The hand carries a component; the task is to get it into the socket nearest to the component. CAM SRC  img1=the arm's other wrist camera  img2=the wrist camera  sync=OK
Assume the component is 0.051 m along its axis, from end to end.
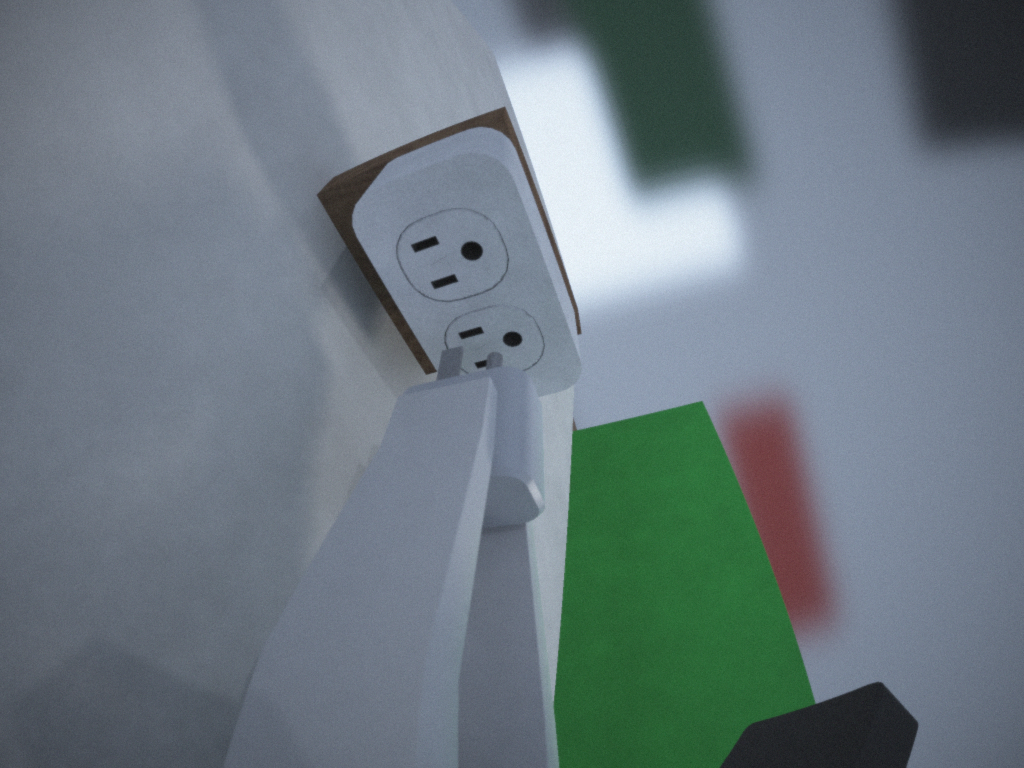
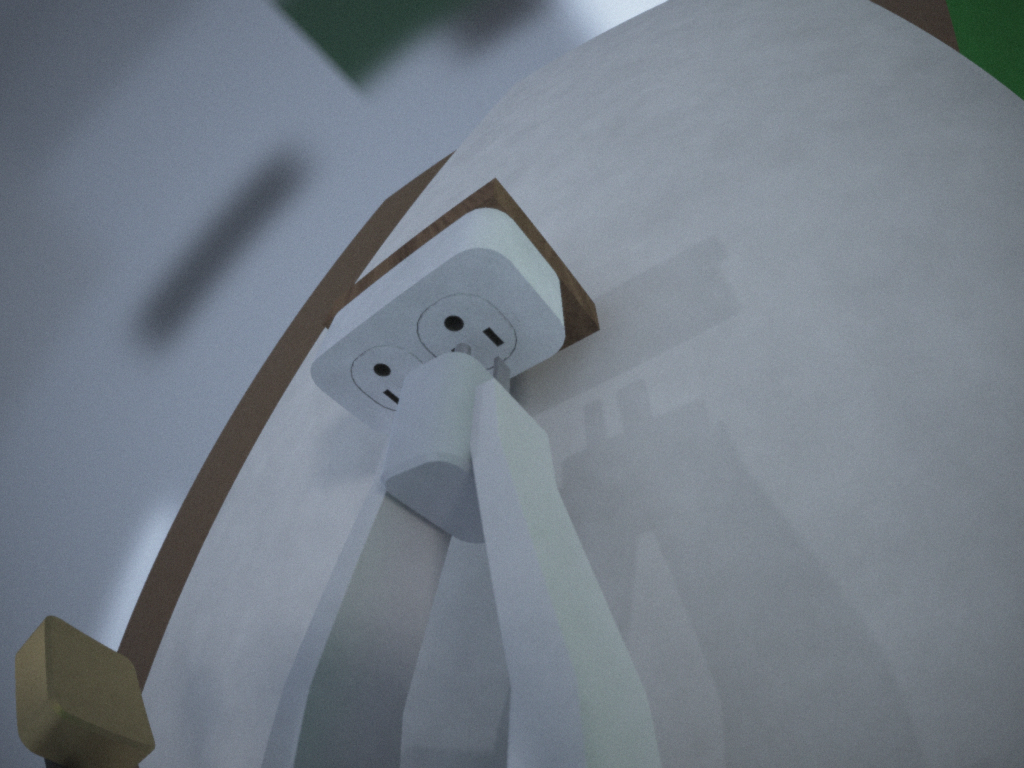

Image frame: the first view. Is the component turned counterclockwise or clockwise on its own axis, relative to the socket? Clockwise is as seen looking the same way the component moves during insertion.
clockwise
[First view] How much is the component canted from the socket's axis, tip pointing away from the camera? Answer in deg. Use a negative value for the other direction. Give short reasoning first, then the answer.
If it were straight, the component would be seen about 41° from end-on
It's seen about 41° from end-on
Its rear end leans 41 - 41 = 0°
=> 0
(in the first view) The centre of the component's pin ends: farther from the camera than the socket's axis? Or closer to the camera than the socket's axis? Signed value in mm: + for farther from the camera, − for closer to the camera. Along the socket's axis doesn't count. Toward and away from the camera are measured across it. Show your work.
The first view: tip at (476, 361), socket at (494, 344)
The second view: tip at (475, 360), socket at (466, 336)
Let g be the gap along the axis, d the offset away from the first view's camera, and s the offset to the right in the first view
s ≈ -4.9 mm
In the first view it looks 5.5 mm out along the axis: 0.63 g + 0.77 d + 0.02 s = 5.5
In the second view it looks 6.9 mm out along the axis: 0.63 g - 0.28 d - 0.73 s = 6.9
Solving: g = 6.2 mm, d = 2.2 mm
=> 2.2
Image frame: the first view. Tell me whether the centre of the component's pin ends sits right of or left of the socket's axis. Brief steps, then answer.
Tip at (476, 361), socket at (494, 344)
Gap along the axis ≈ 6.3 mm
Pushed straight in, it lands at (478, 347)
Its miss has a component of 15.9 px left
Scale that way ≈ 3.25 px/mm
Offset = 15.9 / 3.25 = 4.9 mm
=> left
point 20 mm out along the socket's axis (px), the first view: (490, 390)
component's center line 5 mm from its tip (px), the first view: (475, 372)
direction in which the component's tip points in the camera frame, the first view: [0.02, -0.69, 0.73]
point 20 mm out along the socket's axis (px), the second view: (459, 381)
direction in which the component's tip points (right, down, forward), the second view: [0.02, -0.69, 0.73]
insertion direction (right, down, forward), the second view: [0.02, -0.69, 0.73]
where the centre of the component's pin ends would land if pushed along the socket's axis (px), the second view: (476, 347)
